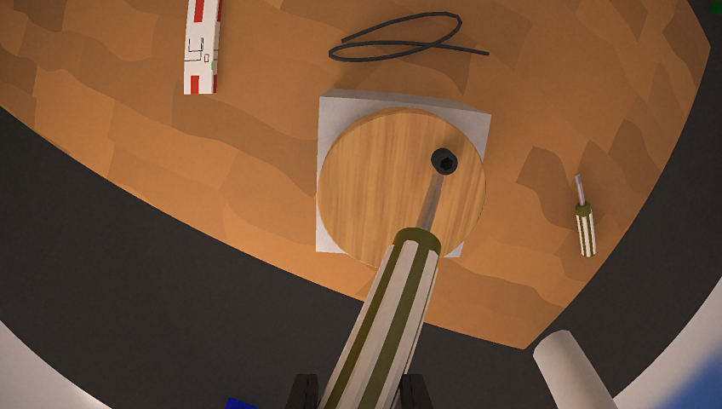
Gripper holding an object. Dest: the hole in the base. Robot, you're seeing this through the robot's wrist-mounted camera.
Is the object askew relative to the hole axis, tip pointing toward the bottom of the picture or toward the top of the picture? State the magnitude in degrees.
18° up

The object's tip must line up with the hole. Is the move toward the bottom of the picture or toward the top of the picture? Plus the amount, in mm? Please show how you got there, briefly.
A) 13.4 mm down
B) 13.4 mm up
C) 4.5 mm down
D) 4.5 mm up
Tip at [438, 177], hole at [446, 164]
Gap along the axis ≈ 6.9 mm
Pushed straight in, it lands at [434, 172]
Its miss has a component of 8.9 px toward the bottom of the picture
Scale that way ≈ 1.96 px/mm
Offset = 8.9 / 1.96 = 4.5 mm
Answer: D

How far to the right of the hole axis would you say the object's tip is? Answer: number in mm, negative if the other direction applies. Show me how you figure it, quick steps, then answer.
Tip at [438, 177], hole at [446, 164]
Gap along the axis ≈ 6.9 mm
Pushed straight in, it lands at [434, 172]
Its miss has a component of 11.0 px to the left
Scale that way ≈ 1.96 px/mm
Offset = 11.0 / 1.96 = 5.6 mm
Answer: -5.6

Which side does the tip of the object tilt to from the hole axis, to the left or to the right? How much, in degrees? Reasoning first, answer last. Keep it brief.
Tip at [438, 177]
50 mm back along its center line: [412, 261]
If it were straight, that would be at [475, 231]
The difference has a component of 53.1 px to the left
At about 2.82 px/mm, that's 53.1 / 2.82 = 18.8 mm
Its tail end leans asin(18.8 / 50) = 22° that way, so its tip points to the right
Answer: 22° right

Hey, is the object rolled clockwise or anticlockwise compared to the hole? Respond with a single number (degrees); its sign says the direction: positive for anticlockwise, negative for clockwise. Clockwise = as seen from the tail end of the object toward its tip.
5
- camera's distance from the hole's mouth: 15.0 cm
